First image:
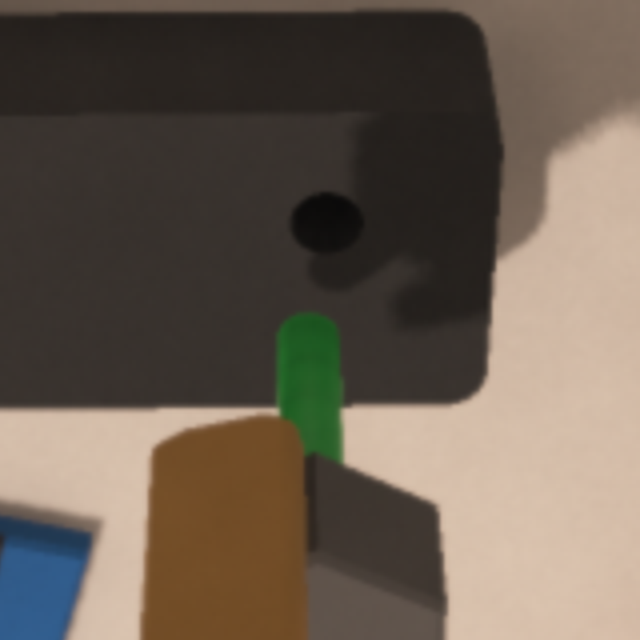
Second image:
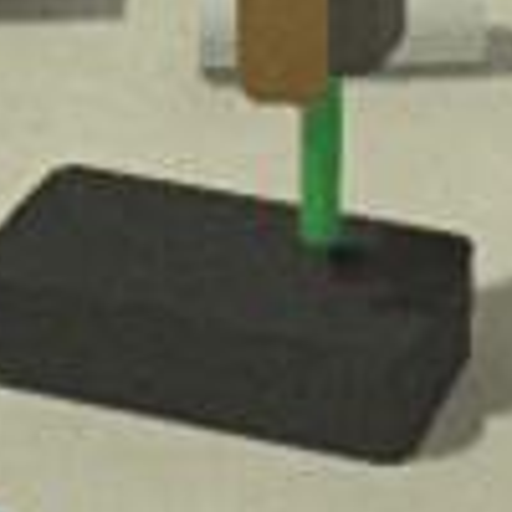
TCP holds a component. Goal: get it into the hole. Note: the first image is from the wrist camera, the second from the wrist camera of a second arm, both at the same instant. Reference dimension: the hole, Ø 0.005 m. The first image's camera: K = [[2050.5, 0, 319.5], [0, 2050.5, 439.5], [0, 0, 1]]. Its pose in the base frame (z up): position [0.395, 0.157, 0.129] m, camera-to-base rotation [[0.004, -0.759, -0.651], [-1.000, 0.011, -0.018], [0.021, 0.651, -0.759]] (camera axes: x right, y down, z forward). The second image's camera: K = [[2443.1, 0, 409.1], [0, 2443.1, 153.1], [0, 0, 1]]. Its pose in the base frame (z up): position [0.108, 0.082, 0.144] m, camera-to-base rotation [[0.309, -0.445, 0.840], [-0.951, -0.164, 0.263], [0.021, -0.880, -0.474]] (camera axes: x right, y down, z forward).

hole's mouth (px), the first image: x=326, y=223
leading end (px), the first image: x=308, y=337
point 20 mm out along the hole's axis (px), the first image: x=334, y=411
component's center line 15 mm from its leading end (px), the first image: x=312, y=485
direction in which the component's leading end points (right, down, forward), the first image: [-0.02, -0.65, 0.76]
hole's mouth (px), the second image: x=350, y=256
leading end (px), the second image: x=320, y=233
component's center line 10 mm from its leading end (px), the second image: x=321, y=146
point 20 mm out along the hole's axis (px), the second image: x=352, y=85
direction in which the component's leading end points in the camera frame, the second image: [-0.02, 0.88, 0.47]
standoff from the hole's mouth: 5.5 mm
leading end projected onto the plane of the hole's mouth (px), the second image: x=320, y=280
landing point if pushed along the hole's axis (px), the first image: x=307, y=288
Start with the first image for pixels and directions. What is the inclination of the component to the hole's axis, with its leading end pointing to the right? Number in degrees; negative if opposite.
0.0
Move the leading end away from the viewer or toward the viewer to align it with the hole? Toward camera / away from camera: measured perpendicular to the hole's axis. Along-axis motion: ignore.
toward
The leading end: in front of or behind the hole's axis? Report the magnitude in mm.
5.5 mm behind
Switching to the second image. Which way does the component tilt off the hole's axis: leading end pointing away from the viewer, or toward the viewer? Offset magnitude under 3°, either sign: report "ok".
ok
